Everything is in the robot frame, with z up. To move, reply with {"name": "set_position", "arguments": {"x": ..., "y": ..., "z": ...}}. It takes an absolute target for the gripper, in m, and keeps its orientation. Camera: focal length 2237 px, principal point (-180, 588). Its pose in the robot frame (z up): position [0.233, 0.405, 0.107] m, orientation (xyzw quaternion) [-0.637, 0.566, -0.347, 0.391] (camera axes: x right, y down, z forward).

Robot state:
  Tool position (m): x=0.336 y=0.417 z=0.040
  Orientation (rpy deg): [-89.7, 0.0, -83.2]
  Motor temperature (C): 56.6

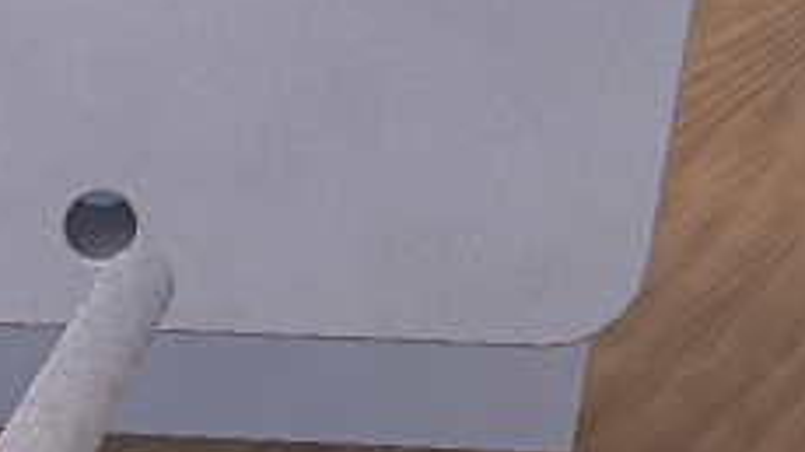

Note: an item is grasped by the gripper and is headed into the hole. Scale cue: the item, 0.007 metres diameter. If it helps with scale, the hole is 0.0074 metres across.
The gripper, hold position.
{"name": "set_position", "arguments": {"x": 0.336, "y": 0.417, "z": 0.040}}
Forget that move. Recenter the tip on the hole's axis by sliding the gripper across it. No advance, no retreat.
{"name": "set_position", "arguments": {"x": 0.336, "y": 0.421, "z": 0.039}}
